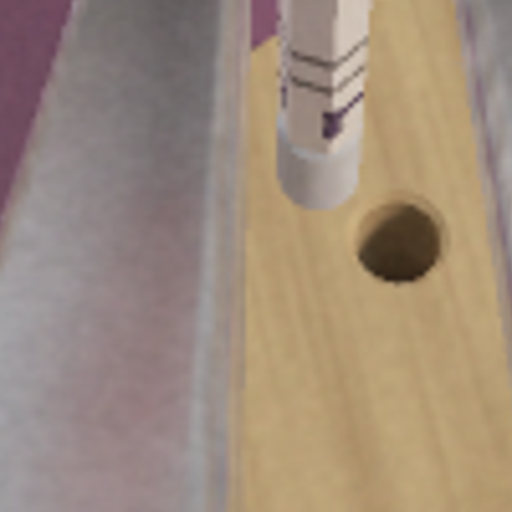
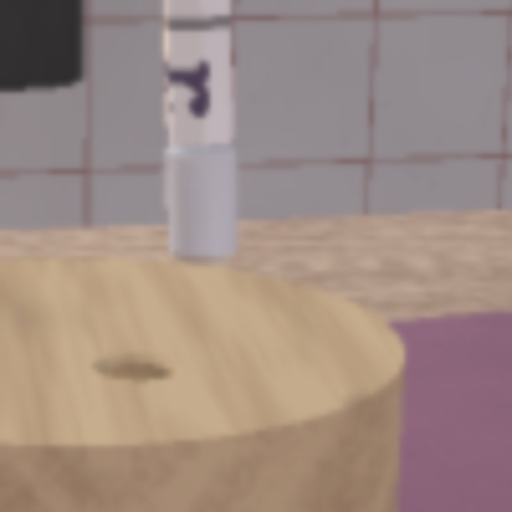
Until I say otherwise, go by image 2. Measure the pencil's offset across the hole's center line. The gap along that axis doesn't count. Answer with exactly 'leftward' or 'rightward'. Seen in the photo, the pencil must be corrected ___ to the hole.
leftward
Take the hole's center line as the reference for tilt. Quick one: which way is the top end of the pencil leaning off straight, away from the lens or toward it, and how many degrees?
Away from the lens, 4°
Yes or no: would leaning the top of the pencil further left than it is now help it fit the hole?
no
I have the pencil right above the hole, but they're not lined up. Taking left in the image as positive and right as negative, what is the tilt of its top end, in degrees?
3°
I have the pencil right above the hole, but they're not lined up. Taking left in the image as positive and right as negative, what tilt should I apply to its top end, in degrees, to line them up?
-3°
